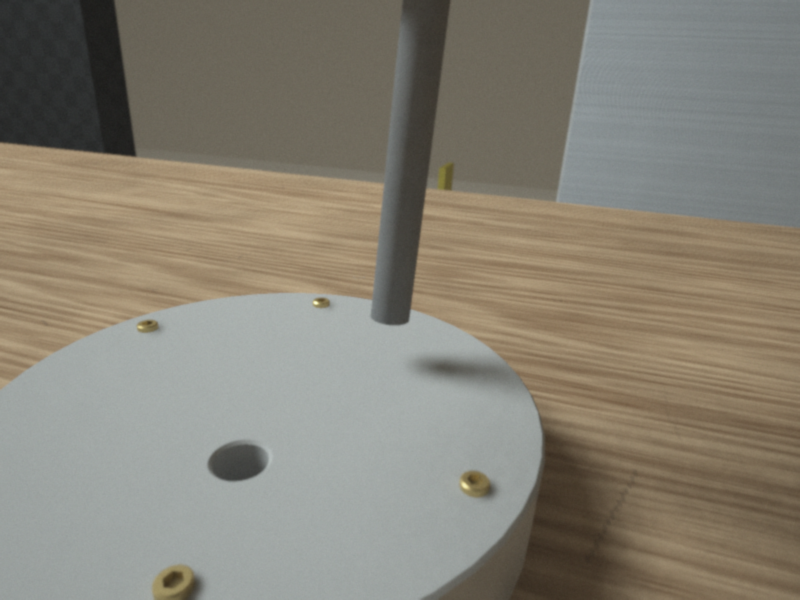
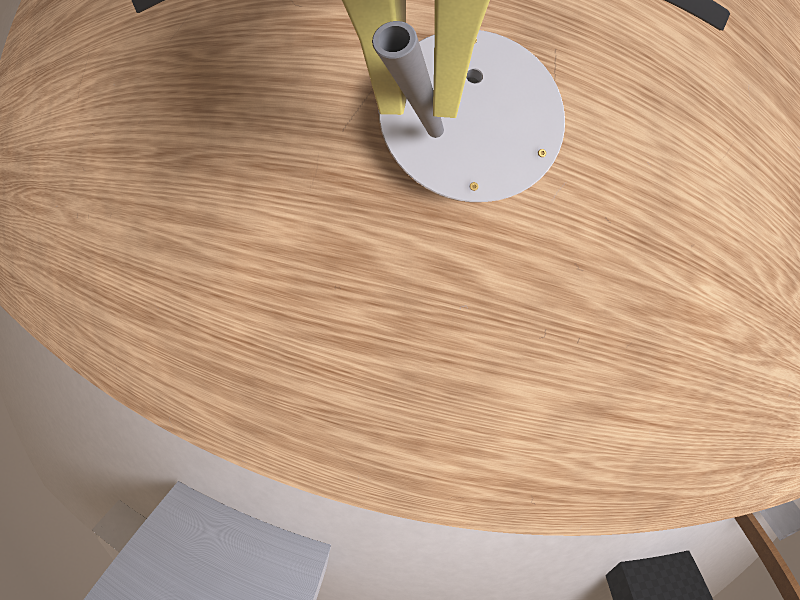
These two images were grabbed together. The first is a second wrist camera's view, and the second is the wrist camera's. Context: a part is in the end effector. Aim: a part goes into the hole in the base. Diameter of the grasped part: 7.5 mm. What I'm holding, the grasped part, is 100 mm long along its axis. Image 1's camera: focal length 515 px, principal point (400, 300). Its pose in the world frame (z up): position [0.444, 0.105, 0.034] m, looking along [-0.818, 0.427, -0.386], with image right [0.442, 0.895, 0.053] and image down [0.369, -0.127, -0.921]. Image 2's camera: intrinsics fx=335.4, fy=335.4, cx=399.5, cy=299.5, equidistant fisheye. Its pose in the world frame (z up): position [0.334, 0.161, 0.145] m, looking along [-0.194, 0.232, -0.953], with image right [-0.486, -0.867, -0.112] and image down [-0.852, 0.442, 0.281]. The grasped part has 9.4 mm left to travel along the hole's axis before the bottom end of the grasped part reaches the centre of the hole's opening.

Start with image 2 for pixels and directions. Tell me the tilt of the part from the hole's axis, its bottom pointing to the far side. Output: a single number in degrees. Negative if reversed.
3.8
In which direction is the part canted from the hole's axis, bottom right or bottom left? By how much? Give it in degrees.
Right, 2.7 degrees
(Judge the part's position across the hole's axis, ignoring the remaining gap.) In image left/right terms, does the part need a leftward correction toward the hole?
No
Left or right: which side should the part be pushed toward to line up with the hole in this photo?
right
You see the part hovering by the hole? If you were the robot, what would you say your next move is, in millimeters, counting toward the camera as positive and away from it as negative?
-34.0 mm
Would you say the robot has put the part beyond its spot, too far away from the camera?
No
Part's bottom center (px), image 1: (390, 317)
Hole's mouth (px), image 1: (240, 459)
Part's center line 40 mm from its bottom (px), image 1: (415, 94)
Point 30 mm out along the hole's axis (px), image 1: (224, 260)
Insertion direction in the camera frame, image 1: [-0.05, 0.92, 0.39]
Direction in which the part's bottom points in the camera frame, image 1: [-0.11, 0.94, 0.33]
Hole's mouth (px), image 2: (474, 75)
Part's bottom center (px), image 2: (435, 129)
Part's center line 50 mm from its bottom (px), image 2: (424, 104)
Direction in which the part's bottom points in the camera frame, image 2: [0.17, -0.33, 0.93]
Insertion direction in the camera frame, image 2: [0.11, -0.28, 0.95]
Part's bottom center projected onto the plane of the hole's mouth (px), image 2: (435, 134)
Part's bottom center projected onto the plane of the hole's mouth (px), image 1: (387, 361)
